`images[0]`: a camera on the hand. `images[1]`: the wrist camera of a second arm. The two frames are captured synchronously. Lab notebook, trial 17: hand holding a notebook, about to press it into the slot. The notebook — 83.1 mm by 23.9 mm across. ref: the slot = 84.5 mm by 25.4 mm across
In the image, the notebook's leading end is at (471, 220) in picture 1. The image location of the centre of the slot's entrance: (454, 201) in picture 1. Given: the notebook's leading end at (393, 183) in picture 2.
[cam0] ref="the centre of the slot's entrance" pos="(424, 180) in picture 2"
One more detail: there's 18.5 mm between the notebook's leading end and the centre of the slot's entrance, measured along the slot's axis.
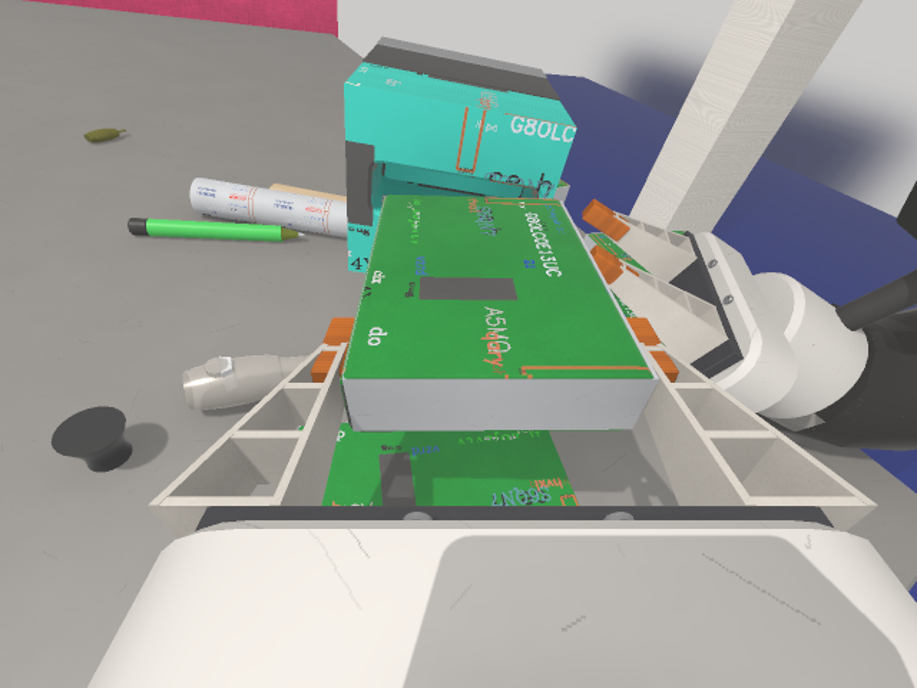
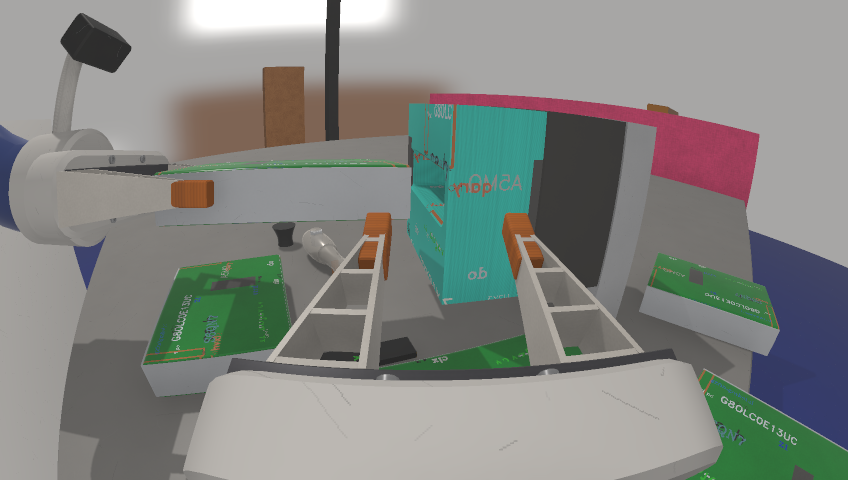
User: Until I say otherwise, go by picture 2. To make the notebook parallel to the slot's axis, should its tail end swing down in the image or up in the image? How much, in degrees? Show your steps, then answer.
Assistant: Leading end at (393, 183)
50 mm back along its center line: (299, 184)
If it were straight, that would be at (300, 187)
The difference has a component of 2.7 px up in the image
At about 1.9 px/mm, that's 2.7 / 1.9 = 1.4 mm
Its tail end leans asin(1.4 / 50) = 2° that way, so its leading end points down in the image
=> Down, 2 degrees
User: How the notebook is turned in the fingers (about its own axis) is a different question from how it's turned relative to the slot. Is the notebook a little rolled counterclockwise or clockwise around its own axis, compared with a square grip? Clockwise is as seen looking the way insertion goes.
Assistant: Clockwise
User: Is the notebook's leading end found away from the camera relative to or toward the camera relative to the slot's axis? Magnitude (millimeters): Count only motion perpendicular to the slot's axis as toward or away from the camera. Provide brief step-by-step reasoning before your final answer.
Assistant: Picture 2: leading end at (393, 183), slot at (424, 180)
Picture 1: leading end at (471, 220), slot at (454, 201)
Let g be the gap along the axis, d the offset away from picture 2's camera, and s the offset downward in picture 2
s ≈ 1.5 mm
In picture 2 it looks 16.2 mm out along the axis: 0.98 g + 0.21 d = 16.2
In picture 1 it looks 8.6 mm across the axis (right is positive): -1.0 d + 0.09 s = 8.6
Solving: g = 18.3 mm, d = -8.5 mm
=> Toward, 8.5 mm
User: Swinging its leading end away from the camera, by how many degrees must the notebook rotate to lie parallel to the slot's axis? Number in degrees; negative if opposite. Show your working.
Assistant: If it were straight, the notebook would be seen about 83° from end-on
It's seen about 80° from end-on
Its tail end leans 83 - 80 = 3° toward the camera, so its leading end points away from the camera
=> -3
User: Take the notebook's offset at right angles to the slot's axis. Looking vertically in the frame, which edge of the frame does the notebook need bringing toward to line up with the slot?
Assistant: The top edge
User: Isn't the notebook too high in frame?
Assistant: No
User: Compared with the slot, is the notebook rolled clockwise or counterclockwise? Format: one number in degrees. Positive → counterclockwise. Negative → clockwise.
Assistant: 7
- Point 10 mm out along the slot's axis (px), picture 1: (454, 210)
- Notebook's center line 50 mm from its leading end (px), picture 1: (479, 278)
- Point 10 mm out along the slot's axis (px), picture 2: (406, 180)
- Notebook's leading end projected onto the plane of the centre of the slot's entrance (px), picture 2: (427, 182)
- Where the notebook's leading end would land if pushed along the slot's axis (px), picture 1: (471, 203)
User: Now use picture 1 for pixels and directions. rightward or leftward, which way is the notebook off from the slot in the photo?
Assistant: rightward
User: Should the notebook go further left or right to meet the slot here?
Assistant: left
